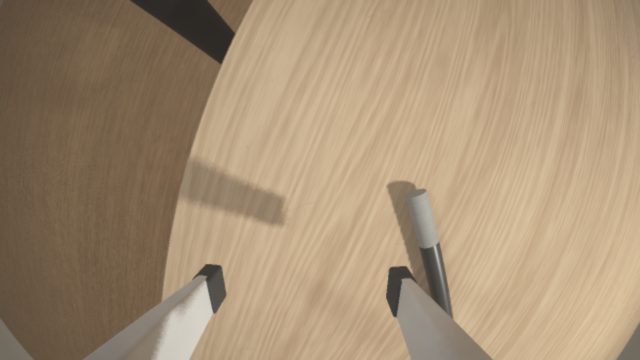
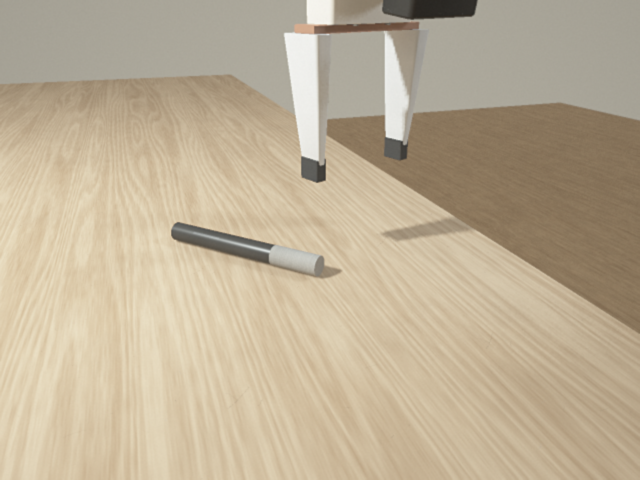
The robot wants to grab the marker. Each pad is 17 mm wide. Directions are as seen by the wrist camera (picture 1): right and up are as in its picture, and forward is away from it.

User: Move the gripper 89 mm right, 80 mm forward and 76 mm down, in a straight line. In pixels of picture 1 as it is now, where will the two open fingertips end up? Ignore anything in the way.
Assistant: [362, 325] and [449, 315]

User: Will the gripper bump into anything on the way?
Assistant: Yes.
